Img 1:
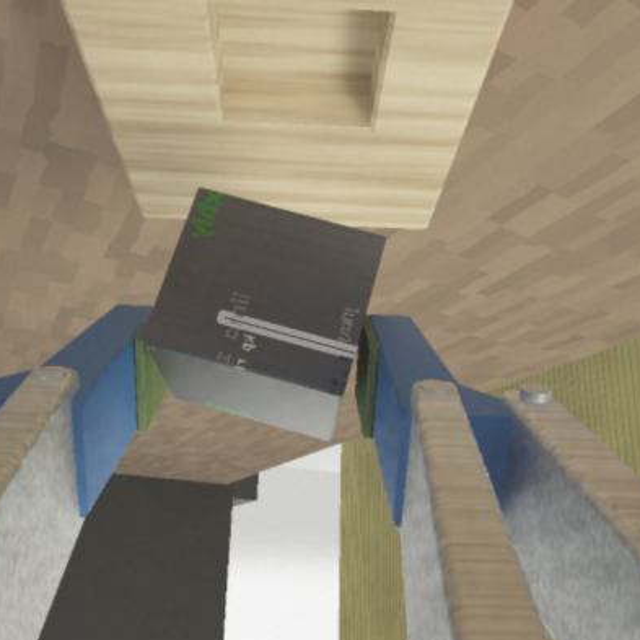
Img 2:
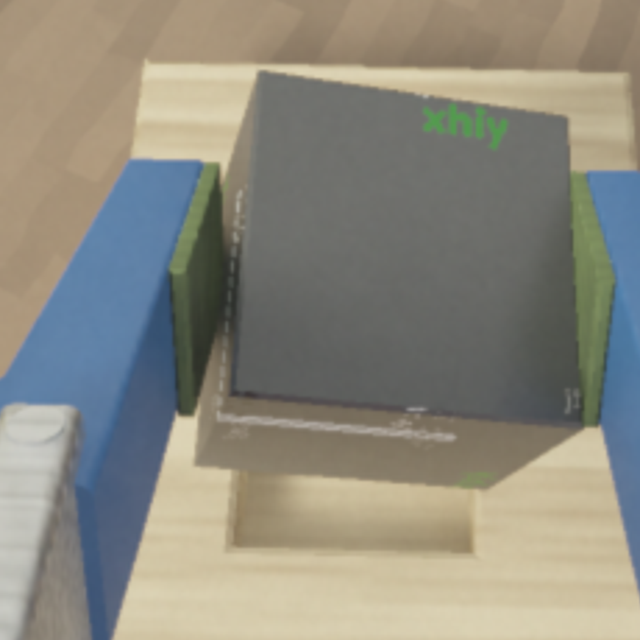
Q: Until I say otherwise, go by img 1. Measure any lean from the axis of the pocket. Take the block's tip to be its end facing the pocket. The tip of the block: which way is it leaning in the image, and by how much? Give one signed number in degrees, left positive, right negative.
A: -14°
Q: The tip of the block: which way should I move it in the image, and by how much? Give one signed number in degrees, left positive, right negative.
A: 14°
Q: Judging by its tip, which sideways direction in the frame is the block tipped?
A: Right
